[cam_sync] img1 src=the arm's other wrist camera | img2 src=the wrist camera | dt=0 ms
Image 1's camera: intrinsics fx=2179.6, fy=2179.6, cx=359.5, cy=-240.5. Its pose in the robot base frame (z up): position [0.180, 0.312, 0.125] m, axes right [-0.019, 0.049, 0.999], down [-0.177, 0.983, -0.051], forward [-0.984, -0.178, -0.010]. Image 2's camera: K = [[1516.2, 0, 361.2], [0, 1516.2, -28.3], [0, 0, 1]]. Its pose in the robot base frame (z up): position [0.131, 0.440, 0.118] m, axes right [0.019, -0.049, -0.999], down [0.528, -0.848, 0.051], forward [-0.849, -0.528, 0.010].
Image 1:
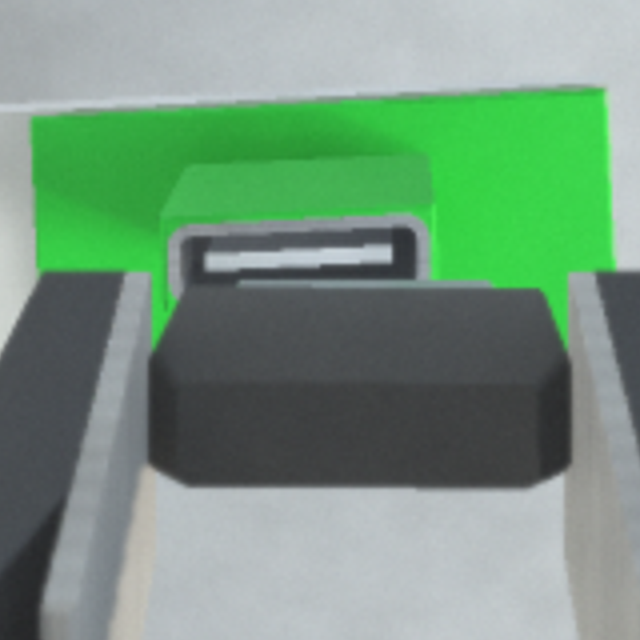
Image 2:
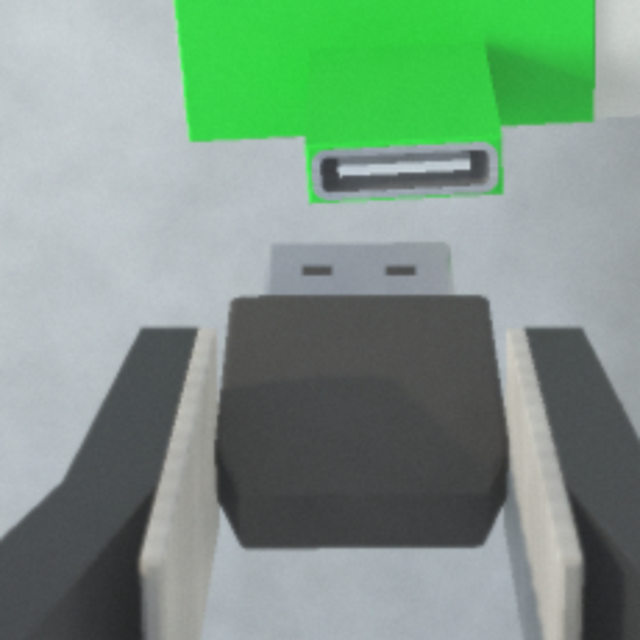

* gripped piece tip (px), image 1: [364, 308]
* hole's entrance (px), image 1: [299, 260]
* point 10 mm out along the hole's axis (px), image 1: [294, 286]
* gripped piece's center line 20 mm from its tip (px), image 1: [361, 365]
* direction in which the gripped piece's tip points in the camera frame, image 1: [0.01, 0.05, 1.00]
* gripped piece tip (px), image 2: [358, 258]
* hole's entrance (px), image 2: [404, 171]
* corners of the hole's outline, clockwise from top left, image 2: [319, 157], [488, 149], [489, 184], [321, 192]
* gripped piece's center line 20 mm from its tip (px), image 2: [360, 378]
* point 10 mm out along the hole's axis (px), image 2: [408, 214]
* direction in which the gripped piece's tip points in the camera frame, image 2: [-0.01, -0.42, 0.91]
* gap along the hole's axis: 1.88 cm
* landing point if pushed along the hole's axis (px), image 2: [357, 173]
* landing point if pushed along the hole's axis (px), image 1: [366, 257]
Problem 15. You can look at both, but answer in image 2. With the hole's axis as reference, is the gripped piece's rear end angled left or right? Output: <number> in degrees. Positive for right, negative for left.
0
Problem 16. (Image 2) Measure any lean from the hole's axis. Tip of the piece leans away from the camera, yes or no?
No
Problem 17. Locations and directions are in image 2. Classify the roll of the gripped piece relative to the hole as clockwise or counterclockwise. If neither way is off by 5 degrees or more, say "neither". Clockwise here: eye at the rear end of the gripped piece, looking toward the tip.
neither
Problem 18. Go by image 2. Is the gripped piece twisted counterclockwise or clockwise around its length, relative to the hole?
clockwise
